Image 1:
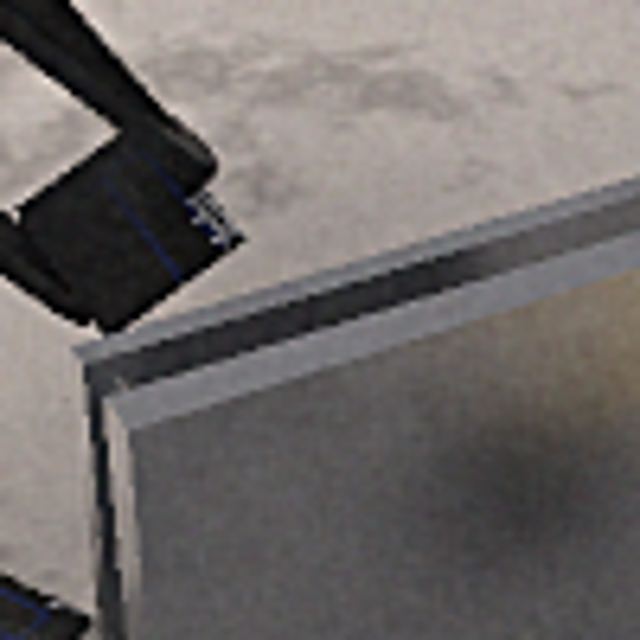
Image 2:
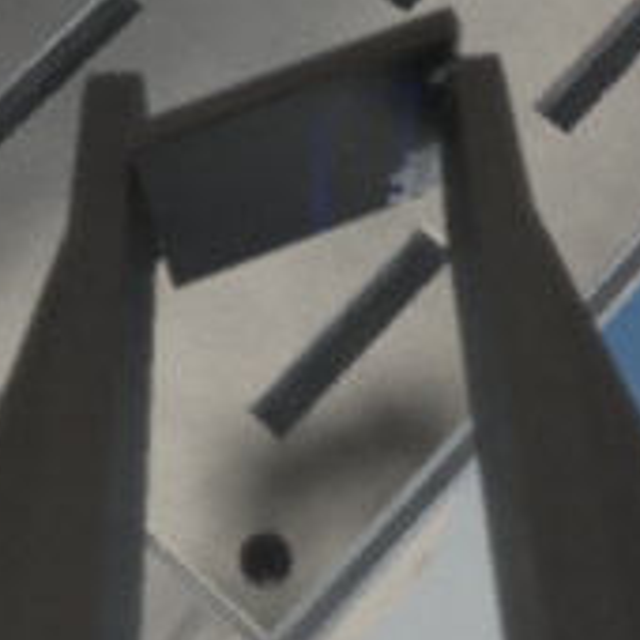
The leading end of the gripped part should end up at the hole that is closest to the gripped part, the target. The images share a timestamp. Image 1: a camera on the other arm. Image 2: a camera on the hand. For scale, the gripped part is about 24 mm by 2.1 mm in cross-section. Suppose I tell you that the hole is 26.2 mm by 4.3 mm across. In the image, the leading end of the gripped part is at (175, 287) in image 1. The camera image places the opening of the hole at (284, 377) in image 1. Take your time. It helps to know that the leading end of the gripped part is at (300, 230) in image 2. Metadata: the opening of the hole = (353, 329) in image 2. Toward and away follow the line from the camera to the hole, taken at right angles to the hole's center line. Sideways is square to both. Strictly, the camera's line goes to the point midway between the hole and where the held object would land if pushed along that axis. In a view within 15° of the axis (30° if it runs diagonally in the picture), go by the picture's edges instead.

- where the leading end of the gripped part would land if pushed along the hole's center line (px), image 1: (265, 395)
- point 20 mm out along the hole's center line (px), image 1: (218, 300)
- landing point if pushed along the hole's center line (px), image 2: (320, 337)
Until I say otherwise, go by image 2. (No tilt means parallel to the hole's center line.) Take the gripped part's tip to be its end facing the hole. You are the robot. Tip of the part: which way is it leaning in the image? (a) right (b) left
b
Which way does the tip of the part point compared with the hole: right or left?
Left
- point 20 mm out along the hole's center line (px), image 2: (344, 256)
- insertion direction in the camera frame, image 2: [0.07, 0.37, 0.93]
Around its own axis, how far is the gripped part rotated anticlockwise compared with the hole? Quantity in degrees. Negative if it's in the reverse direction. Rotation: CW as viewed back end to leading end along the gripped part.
-26
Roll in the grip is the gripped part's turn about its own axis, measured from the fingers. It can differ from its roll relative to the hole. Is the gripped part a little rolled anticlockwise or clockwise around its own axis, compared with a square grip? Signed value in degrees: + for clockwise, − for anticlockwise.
-19
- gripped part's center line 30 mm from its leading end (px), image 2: (293, 89)
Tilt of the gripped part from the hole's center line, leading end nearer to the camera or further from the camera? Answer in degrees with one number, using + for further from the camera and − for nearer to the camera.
4
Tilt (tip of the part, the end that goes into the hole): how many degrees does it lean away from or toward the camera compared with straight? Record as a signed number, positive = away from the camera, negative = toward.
4°
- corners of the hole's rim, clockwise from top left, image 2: (421, 227), (453, 251), (281, 435), (250, 408)
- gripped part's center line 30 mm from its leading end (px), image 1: (87, 172)
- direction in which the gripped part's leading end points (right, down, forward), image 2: [0.02, 0.30, 0.95]
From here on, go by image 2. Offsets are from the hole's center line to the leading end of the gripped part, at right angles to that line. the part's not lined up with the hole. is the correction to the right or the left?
to the right
